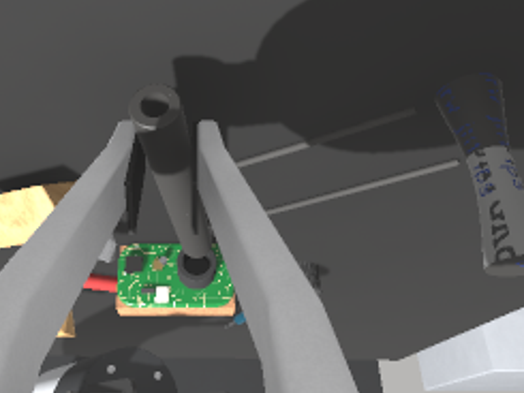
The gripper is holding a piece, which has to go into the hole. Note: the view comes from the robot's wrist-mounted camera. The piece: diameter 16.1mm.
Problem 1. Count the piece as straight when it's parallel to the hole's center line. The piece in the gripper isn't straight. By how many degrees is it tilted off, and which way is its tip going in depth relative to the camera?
3°, tip away from the camera

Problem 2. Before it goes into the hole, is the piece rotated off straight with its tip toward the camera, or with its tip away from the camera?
It's rotated with its tip away from the camera.

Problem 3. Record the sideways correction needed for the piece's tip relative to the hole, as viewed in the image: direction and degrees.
Left, 5°

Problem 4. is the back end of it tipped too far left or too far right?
left

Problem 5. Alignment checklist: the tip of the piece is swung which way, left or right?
right
